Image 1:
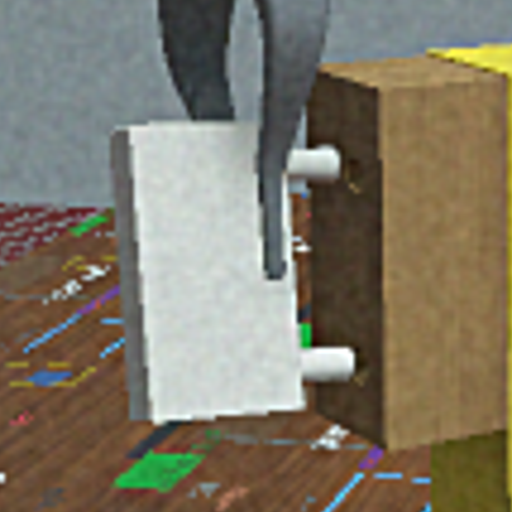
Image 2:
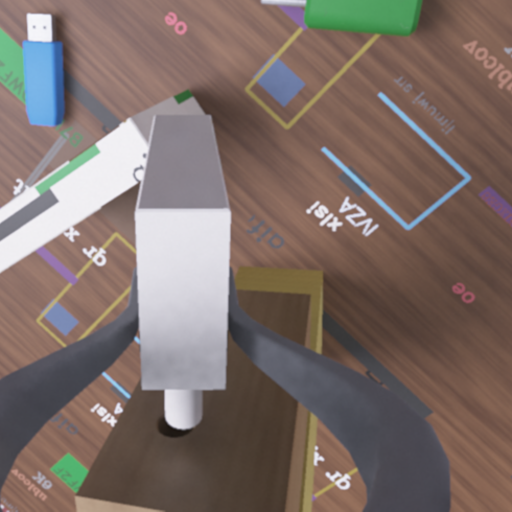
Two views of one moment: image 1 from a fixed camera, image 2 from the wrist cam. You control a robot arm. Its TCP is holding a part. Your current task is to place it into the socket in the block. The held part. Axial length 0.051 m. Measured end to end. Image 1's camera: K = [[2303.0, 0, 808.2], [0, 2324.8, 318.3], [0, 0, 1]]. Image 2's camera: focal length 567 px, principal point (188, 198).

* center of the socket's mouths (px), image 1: (357, 271)
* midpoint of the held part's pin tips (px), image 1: (341, 263)
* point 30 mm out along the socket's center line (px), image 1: (240, 288)
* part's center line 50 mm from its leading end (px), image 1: (131, 275)
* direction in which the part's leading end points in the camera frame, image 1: [0.82, -0.07, 0.57]
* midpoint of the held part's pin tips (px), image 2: (183, 348)
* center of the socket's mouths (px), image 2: (200, 362)
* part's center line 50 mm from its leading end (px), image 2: (182, 152)
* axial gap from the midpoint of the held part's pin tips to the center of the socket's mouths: 5.8 mm
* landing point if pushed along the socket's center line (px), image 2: (184, 369)
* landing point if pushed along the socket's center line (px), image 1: (363, 260)

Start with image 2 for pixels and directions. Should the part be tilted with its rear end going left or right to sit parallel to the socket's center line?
left

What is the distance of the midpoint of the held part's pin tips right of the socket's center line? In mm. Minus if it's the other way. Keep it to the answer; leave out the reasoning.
-4.1

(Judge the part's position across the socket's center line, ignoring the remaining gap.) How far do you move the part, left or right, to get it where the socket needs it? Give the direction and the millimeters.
4.1 mm right

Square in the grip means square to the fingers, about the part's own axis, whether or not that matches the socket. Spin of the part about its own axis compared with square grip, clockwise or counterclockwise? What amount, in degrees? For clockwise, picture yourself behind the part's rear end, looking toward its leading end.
0 degrees

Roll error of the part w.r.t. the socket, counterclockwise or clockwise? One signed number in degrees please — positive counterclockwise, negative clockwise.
15

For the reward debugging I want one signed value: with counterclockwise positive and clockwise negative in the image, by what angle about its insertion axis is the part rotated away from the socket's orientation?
15°

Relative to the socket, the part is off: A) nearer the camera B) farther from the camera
A

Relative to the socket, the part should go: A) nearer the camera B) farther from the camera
B

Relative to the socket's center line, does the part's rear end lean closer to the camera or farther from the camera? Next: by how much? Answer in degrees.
closer, 4 degrees

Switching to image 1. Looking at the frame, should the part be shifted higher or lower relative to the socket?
Lower

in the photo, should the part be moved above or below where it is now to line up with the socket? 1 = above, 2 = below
2
